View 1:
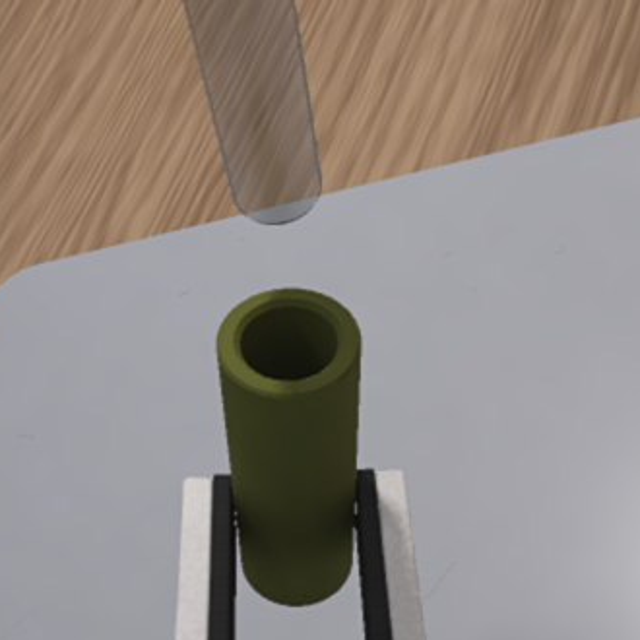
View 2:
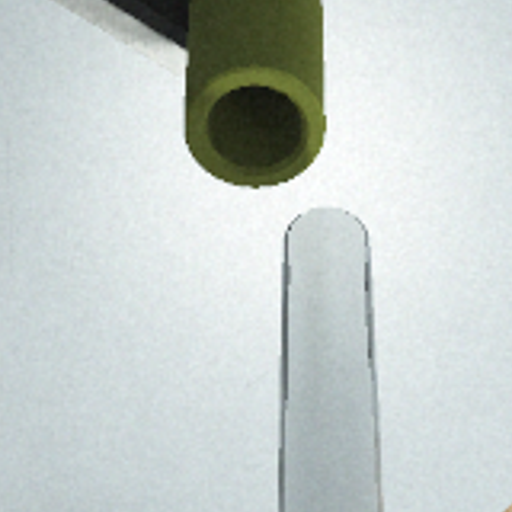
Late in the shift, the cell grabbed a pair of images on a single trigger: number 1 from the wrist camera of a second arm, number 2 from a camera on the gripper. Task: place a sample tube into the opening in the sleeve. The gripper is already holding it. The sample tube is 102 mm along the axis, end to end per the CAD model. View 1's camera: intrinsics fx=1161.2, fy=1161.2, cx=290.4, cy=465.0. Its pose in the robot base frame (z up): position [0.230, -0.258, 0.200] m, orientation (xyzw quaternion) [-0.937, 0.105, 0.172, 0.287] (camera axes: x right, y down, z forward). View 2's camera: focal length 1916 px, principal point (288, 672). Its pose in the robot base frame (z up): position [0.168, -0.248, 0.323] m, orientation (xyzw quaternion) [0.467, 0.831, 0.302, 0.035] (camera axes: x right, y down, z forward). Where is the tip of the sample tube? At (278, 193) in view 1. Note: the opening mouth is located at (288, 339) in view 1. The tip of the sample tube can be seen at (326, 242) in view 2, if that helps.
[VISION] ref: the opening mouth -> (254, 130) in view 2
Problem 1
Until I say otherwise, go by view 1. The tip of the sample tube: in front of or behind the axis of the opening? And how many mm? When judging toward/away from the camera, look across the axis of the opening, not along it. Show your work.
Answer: View 1: leading end at (278, 193), opening at (288, 339)
View 2: leading end at (326, 242), opening at (254, 130)
Let g be the gap along the axis, d the offset away from view 1's camera, and s the offset to the right in view 1
s ≈ -0.5 mm
In view 1 it looks 16.2 mm out along the axis: 0.66 g + 0.75 d = 16.2
In view 2 it looks 8.5 mm across the axis (right is positive): 0.77 d - 0.64 s = 8.5
Solving: g = 12.5 mm, d = 10.6 mm
=> Behind, 10.6 mm

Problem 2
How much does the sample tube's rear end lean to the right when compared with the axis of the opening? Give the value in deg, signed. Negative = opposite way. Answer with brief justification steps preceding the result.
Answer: Leading end at (278, 193)
20 mm back along its center line: (249, 52)
If it were straight, that would be at (271, 36)
The difference has a component of 22.2 px to the left
At about 10.29 px/mm, that's 22.2 / 10.29 = 2.2 mm
Its rear end leans asin(2.2 / 20) = 6° that way, so its leading end points to the right
=> -6

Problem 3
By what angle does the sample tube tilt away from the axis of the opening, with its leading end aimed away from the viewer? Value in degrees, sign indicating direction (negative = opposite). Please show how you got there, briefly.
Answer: Leading end at (278, 193)
20 mm back along its center line: (249, 52)
If it were straight, that would be at (271, 36)
The difference has a component of 13.6 px toward the viewer
At about 6.27 px/mm, that's 13.6 / 6.27 = 2.2 mm
Its rear end leans asin(2.2 / 20) = 6° that way, so its leading end points away from the viewer
=> 6
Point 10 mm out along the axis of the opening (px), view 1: (286, 277)
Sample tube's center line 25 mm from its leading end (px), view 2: (328, 358)
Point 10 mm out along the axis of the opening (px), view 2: (254, 182)
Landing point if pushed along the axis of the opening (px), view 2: (324, 177)
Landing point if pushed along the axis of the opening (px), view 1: (281, 272)
